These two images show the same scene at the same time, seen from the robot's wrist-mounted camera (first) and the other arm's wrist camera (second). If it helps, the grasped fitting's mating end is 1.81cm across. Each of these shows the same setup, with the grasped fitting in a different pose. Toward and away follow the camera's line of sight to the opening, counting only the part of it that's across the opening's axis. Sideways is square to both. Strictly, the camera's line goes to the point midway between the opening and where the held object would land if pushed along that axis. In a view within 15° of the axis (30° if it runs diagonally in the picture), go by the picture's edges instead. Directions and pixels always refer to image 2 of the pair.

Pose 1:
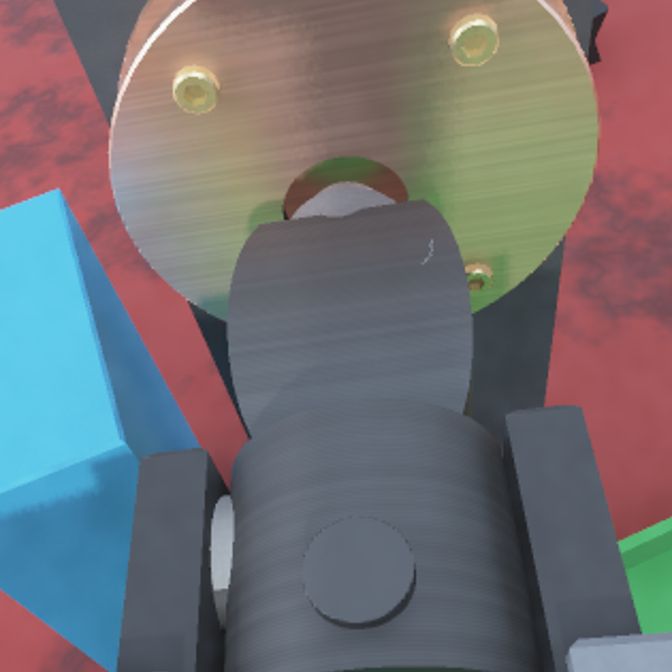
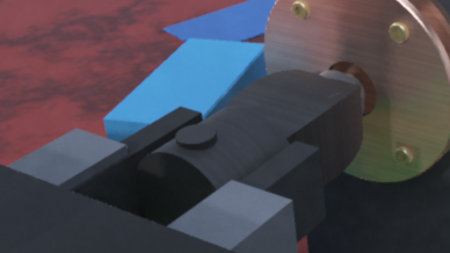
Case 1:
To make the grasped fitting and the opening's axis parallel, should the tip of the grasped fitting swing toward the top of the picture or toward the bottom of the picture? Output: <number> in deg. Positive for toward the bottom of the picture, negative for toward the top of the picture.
0
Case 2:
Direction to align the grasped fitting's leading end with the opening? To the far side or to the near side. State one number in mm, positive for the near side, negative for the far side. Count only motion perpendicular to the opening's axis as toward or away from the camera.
0.0
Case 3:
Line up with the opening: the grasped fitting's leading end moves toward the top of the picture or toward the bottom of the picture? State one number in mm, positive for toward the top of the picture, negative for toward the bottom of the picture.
0.0
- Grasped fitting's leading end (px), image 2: [350, 89]

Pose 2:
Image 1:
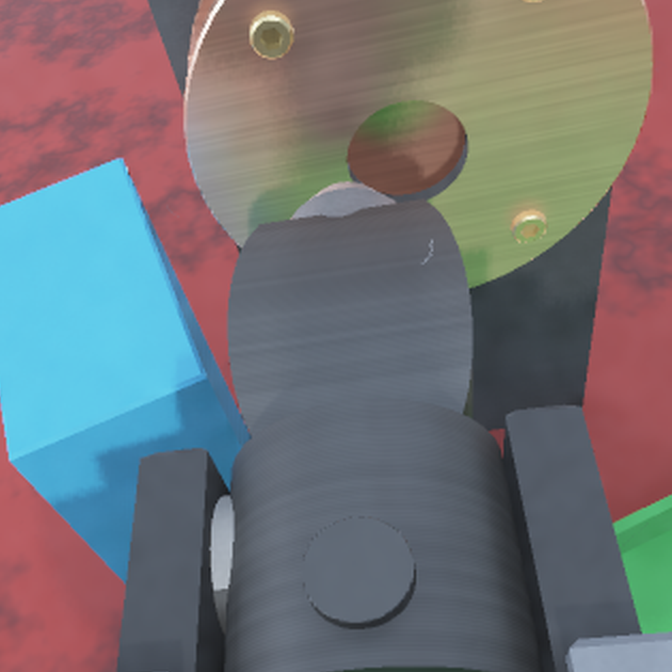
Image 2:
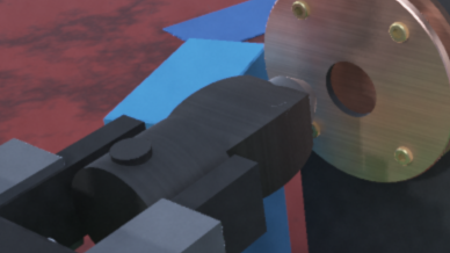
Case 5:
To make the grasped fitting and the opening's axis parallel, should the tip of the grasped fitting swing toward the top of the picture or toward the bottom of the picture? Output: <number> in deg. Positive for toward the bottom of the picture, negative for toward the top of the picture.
1
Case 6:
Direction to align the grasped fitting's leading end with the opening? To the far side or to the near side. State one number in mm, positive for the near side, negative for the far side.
7.6
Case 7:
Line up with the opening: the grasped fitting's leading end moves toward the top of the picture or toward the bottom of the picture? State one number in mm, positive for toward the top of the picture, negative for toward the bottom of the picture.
-6.8
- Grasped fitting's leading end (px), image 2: [302, 95]
